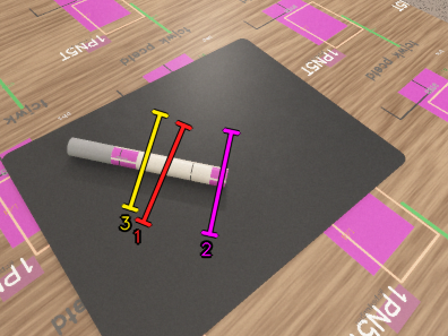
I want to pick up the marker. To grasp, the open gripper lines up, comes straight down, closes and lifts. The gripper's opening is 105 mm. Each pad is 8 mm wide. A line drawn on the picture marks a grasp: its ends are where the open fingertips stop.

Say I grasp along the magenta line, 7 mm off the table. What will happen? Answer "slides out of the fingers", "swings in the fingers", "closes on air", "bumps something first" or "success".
success
